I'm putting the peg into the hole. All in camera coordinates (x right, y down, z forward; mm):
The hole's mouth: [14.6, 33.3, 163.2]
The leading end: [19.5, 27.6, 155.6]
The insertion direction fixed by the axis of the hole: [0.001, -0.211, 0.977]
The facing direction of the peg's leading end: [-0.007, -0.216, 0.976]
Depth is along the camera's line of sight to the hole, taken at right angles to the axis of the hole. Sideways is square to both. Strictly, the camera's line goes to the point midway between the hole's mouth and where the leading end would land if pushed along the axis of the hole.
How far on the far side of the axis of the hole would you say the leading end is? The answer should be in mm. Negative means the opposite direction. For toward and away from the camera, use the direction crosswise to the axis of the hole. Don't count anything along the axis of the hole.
-5.7
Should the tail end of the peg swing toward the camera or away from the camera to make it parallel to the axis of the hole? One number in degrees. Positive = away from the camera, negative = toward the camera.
0
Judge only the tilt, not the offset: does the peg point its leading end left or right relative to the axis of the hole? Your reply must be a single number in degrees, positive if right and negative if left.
0
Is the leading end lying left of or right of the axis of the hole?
right
